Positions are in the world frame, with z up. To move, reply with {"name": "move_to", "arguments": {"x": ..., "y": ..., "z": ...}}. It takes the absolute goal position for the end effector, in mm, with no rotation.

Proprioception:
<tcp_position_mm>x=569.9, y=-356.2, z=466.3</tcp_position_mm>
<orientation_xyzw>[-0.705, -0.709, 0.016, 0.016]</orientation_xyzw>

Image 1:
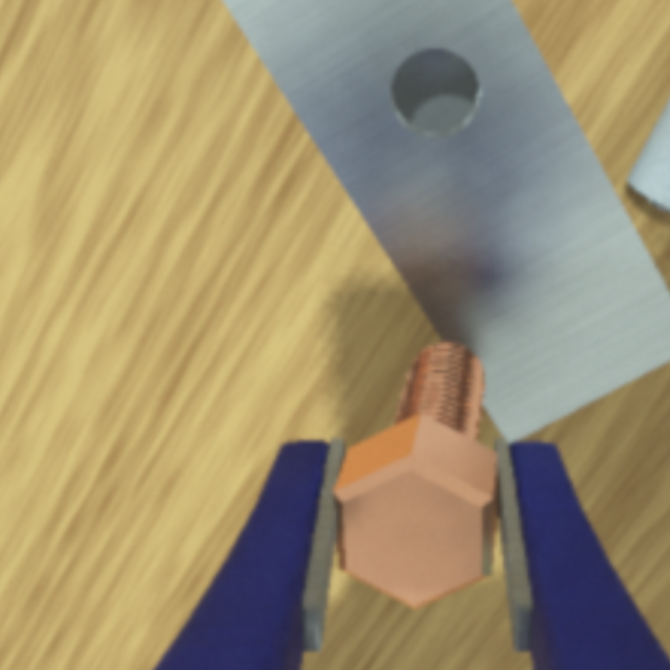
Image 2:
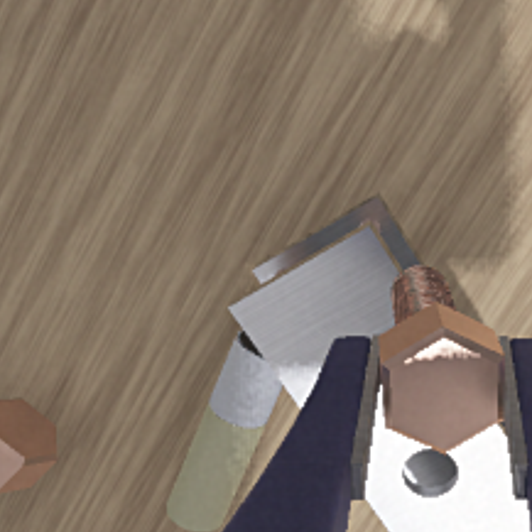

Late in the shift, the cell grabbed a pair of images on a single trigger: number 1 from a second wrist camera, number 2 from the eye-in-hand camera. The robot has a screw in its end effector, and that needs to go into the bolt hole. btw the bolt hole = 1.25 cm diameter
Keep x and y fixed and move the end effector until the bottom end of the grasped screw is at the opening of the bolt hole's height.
{"name": "move_to", "arguments": {"x": 569.9, "y": -356.2, "z": 464.3}}

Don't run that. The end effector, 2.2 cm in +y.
{"name": "move_to", "arguments": {"x": 569.9, "y": -334.2, "z": 466.3}}
